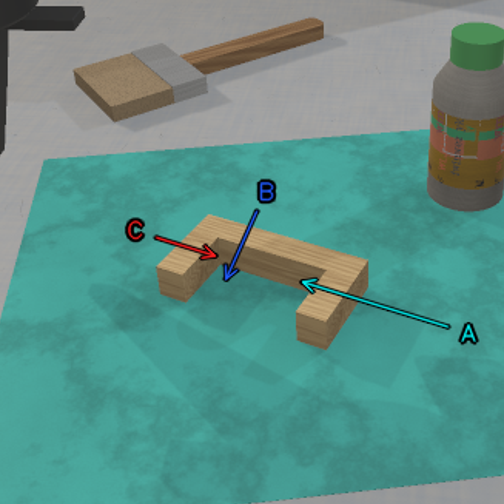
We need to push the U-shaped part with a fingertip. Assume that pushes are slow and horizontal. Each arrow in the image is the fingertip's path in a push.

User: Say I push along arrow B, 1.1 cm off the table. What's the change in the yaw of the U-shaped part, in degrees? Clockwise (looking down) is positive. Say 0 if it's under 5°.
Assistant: -37
